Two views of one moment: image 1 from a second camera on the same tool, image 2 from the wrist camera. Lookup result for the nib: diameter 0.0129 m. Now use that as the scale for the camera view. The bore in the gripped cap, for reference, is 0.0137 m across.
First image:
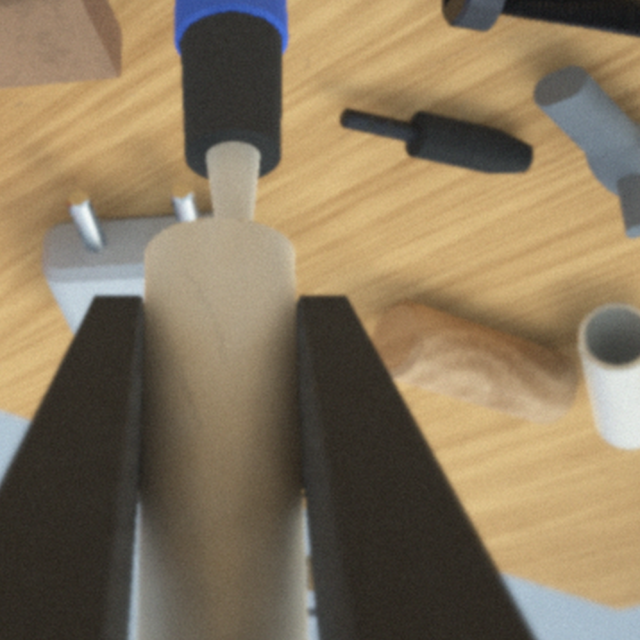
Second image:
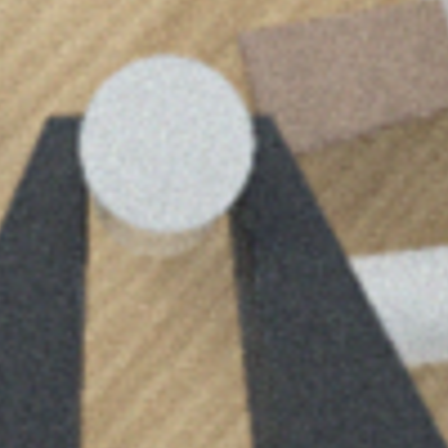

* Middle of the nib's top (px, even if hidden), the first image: (234, 238)
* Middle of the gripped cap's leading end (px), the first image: (219, 253)
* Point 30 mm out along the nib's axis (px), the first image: (238, 490)
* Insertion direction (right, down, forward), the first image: [0.00, -0.87, 0.50]
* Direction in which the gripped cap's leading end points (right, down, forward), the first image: [0.00, -0.87, 0.49]
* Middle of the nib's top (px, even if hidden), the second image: (143, 162)
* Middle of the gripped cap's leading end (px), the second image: (157, 188)
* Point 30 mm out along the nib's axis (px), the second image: (145, 138)
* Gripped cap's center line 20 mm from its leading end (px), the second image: (160, 172)
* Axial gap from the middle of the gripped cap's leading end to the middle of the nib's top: 3.9 mm
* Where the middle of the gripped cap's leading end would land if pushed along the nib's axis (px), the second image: (157, 190)
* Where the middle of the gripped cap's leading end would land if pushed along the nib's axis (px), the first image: (219, 222)
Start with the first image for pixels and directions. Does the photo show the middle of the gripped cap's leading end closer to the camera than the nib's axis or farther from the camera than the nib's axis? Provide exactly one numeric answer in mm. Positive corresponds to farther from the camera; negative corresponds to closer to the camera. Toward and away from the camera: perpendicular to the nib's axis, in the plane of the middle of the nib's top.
-3.5
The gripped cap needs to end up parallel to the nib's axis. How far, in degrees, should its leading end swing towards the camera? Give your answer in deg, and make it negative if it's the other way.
-1
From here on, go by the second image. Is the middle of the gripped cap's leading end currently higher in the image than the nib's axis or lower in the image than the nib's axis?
Lower
